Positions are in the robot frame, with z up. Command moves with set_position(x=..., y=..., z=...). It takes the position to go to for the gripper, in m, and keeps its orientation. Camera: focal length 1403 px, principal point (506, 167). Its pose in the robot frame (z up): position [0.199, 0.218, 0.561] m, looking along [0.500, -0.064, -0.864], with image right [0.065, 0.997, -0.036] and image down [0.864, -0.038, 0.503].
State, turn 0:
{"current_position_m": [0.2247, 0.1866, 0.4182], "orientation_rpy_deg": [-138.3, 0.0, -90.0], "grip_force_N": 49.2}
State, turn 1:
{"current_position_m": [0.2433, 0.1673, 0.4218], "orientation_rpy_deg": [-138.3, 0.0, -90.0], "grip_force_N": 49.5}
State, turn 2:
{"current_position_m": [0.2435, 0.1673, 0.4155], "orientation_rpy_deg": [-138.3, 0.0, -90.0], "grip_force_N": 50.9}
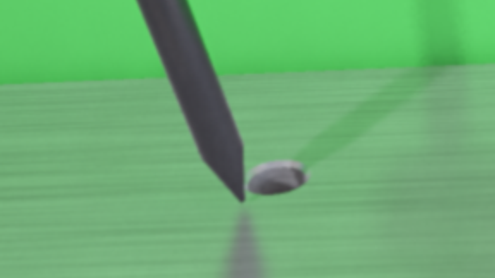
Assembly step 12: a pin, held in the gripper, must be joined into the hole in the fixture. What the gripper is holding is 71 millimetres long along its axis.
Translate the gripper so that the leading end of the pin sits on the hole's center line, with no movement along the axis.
set_position(x=0.2435, y=0.1703, z=0.4087)

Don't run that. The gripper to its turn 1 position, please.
set_position(x=0.2433, y=0.1673, z=0.4218)
